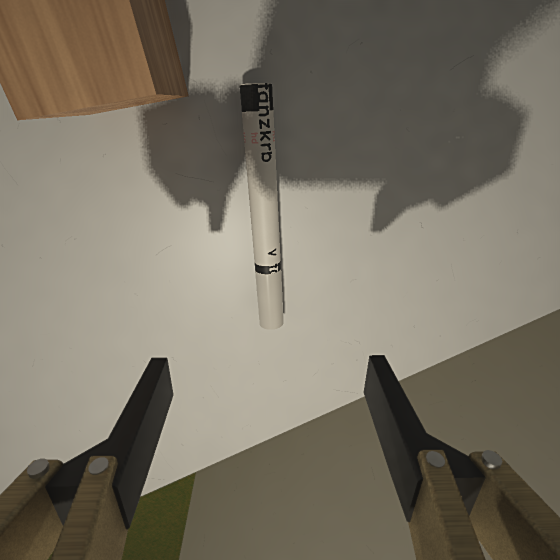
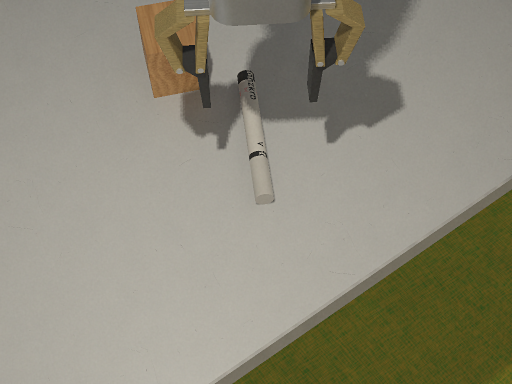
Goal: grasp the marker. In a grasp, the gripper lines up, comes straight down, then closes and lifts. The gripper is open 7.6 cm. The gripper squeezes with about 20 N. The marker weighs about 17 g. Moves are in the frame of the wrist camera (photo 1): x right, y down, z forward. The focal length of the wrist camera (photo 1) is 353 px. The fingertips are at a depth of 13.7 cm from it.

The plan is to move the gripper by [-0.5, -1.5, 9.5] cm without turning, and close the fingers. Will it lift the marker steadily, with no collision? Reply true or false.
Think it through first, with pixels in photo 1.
Open fingertips: [207, 314] and [323, 313]
Their height above the table: 0.9 cm
Way in: clear.
The fingers overlap it by 0.8 cm from their tips.
Width at the pads: 1.5 cm
Once gripped, the pads press on it about 5° from head-on.
Weight: about 17 g
Center of mass: [264, 222], 6.3 cm horizontally from the middle of where it's gripped
The pads can hold that.
Answer: true
